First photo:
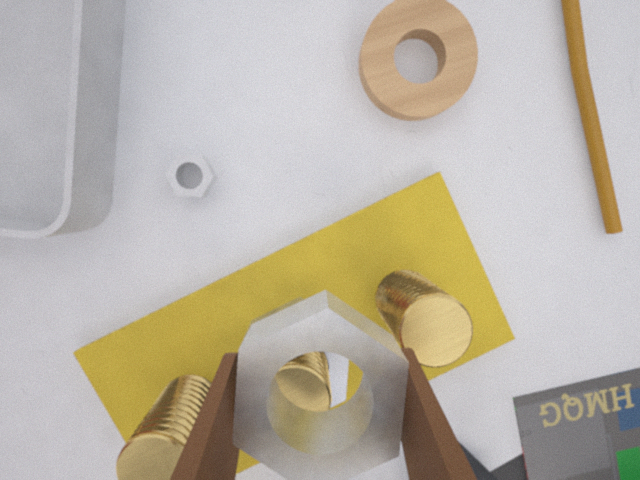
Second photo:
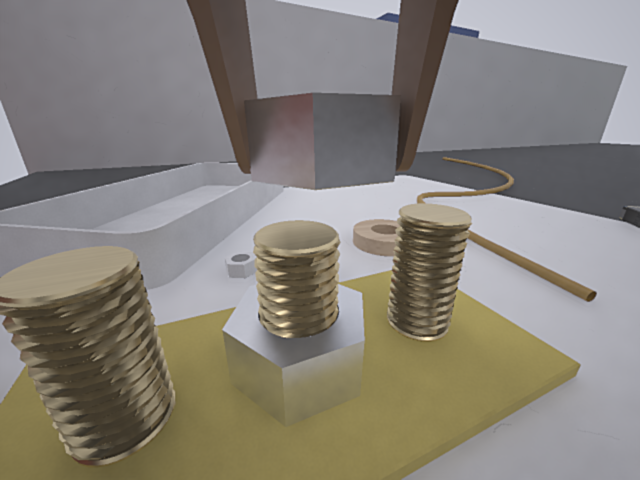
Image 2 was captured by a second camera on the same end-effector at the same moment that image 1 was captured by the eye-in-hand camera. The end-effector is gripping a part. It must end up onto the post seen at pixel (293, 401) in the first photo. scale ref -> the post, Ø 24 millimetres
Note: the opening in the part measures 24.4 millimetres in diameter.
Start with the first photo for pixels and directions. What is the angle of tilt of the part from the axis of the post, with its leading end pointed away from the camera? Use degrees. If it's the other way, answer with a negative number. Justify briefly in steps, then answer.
If it were straight, the part would be seen about 23° from end-on
It's seen about 22° from end-on
Its rear end leans 23 - 22 = 1° nearer to the camera, so its leading end points further from the camera
Answer: 1

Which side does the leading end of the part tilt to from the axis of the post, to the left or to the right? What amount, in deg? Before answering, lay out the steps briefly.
Leading end at [319, 368]
20 mm back along its center line: [319, 402]
If it were straight, that would be at [322, 404]
The difference has a component of 2.1 px to the left
At about 4.38 px/mm, that's 2.1 / 4.38 = 0.5 mm
Its rear end leans asin(0.5 / 20) = 1° that way, so its leading end points to the right
Answer: Right, 1°

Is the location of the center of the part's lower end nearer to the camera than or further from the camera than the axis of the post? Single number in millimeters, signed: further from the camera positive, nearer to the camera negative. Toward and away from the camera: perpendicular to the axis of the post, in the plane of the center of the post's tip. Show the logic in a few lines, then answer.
The first photo: leading end at [319, 368], post at [293, 401]
The second photo: leading end at [325, 175], post at [296, 233]
Let g be the gap along the axis, d the offset away from the first photo's camera, and s the offset to the right in the first photo
s ≈ 7.4 mm
In the first photo it looks -8.7 mm out along the axis: 0.45 g + 0.89 d - 0.05 s = -8.7
In the second photo it looks 17.2 mm out along the axis: 0.93 g - 0.36 d - 0.04 s = 17.2
Solving: g = 12.7 mm, d = -15.8 mm
Answer: -15.8

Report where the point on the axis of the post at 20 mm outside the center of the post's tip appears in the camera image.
[292, 438]

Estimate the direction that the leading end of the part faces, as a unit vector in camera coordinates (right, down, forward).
[-0.01, -0.09, 1.00]

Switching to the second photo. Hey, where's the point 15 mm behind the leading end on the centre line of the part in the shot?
[324, 122]

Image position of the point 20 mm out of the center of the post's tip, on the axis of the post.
[294, 156]

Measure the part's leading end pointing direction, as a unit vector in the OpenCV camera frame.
[0.02, 0.94, 0.35]

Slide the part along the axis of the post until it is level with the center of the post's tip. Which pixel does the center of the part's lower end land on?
[325, 215]

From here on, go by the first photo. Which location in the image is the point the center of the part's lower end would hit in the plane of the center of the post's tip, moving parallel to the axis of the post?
[317, 351]

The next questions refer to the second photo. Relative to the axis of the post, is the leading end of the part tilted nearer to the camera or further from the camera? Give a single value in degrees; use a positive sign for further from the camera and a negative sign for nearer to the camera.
-1
